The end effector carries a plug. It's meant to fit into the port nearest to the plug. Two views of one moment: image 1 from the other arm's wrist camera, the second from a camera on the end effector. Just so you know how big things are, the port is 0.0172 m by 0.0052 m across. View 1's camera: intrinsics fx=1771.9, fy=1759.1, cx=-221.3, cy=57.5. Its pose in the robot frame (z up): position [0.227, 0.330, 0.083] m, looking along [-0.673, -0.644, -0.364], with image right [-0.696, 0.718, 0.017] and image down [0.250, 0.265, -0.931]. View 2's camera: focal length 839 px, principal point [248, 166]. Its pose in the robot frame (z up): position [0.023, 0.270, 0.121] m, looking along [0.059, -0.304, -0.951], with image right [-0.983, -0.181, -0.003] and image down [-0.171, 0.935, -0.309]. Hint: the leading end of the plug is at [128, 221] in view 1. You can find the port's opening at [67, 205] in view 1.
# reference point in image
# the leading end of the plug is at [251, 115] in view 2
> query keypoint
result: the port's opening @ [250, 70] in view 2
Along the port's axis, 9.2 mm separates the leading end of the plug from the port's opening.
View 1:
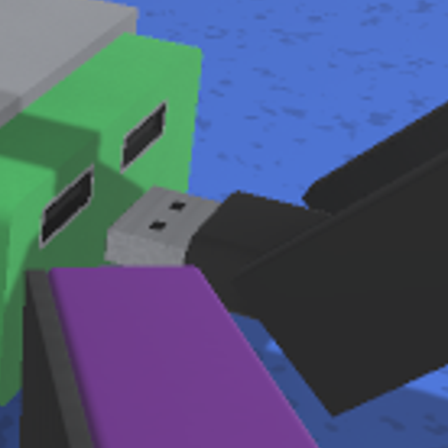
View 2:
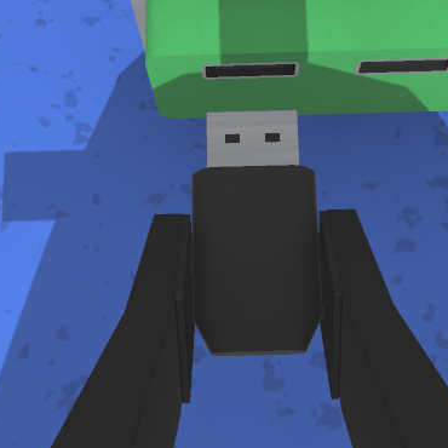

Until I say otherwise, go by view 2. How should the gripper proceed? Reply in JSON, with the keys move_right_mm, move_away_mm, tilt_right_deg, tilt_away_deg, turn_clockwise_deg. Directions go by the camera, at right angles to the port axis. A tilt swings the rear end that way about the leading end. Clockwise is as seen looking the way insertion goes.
{"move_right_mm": 0.1, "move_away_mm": 0.0, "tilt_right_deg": 0, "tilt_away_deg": 0, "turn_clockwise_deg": 0}
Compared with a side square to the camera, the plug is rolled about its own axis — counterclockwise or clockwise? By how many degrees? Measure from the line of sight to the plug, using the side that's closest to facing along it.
clockwise, 1°
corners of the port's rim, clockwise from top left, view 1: [43, 211], [92, 167], [89, 199], [41, 244]
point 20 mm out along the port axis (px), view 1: [204, 241]
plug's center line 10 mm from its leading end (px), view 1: [197, 239]
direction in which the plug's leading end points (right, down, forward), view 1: [-0.85, -0.21, 0.49]
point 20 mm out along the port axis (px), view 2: [253, 169]
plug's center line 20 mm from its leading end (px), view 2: [254, 217]
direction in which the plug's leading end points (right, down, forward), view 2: [-0.03, -0.95, 0.31]
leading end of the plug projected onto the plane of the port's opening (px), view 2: [250, 70]
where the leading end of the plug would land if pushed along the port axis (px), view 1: [67, 205]
